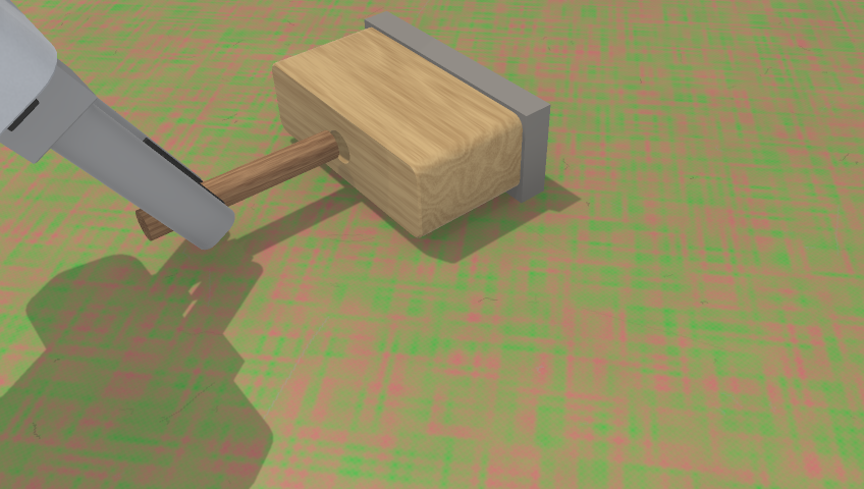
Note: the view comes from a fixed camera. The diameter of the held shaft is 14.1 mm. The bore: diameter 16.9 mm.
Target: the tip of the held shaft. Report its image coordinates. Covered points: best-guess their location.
[330, 144]

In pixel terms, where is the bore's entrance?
[339, 146]

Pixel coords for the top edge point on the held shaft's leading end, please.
[324, 130]

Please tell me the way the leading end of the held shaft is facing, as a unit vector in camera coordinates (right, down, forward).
[0.78, -0.42, 0.47]

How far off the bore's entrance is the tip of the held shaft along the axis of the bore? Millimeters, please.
2.9 mm

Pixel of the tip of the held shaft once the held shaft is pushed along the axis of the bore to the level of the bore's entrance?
[335, 142]

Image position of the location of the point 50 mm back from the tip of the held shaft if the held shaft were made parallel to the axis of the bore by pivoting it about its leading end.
[235, 186]

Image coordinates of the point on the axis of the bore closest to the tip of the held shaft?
[334, 149]

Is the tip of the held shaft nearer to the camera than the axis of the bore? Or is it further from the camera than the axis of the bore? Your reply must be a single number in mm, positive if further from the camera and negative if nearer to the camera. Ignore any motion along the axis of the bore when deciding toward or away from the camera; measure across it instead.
1.7

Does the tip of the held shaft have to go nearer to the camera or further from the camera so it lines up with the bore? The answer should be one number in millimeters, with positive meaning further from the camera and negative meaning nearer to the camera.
-1.7

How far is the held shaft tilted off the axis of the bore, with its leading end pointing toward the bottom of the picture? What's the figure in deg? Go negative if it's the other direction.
0

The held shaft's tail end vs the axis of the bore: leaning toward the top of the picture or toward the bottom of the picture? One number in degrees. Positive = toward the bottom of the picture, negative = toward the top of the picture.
0
